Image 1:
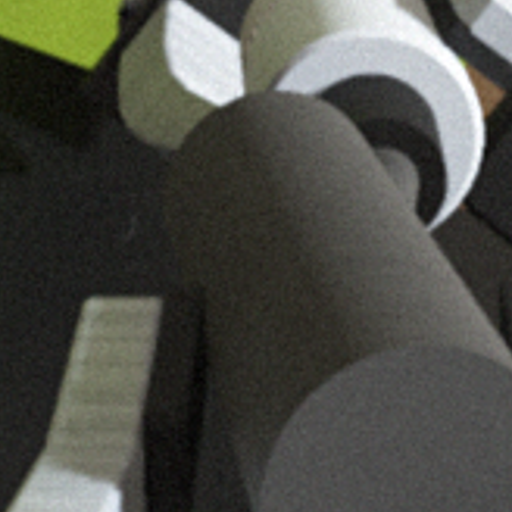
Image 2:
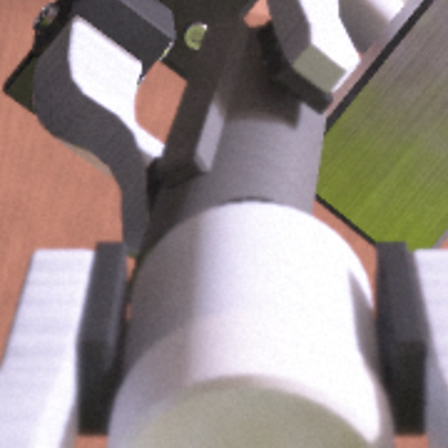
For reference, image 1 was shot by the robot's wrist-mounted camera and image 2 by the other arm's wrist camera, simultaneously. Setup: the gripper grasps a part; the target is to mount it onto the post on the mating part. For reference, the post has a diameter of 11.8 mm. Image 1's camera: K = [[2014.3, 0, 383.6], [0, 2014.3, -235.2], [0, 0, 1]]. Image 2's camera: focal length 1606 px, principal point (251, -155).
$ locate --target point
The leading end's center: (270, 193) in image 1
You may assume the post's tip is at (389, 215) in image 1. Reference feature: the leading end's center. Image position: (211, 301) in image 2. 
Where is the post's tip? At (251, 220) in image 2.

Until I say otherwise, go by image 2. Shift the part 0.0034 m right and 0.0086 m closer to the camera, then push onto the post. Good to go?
No. Swing the part's back end 6° left and 3° farther from the camera, pivoting on its leading end. Then make that move, and slide it straight on.
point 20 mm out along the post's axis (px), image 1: (422, 333)
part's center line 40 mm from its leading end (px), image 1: (379, 421)
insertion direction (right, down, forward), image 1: [-0.10, -0.16, 0.98]
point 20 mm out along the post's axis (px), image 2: (251, 133)
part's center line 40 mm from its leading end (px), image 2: (257, 117)
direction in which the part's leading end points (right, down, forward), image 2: [-0.11, 0.26, -0.96]
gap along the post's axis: 0.0010 m
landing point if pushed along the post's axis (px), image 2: (211, 307)
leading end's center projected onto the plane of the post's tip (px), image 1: (269, 188)

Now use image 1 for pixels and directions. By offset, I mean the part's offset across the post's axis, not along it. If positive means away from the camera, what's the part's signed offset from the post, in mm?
-4.1 mm

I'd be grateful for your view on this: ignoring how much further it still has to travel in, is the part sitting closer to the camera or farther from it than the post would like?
closer

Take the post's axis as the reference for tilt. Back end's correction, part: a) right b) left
b

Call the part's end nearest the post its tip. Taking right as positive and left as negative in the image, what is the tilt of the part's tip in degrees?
-6°

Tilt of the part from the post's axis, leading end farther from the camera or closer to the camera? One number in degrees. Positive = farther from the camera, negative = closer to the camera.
+2

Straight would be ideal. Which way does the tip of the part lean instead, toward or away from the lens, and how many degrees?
Away from the lens, 2°
